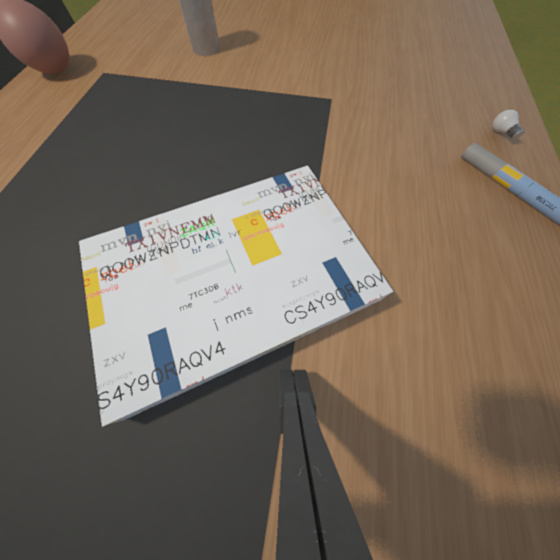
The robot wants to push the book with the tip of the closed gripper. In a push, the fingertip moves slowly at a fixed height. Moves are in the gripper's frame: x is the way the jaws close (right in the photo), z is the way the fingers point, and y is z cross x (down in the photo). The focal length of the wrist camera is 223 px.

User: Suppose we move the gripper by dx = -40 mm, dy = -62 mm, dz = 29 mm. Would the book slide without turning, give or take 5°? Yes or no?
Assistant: Yes

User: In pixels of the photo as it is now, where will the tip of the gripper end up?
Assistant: (242, 289)

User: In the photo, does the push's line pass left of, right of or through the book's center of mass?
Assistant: Through it
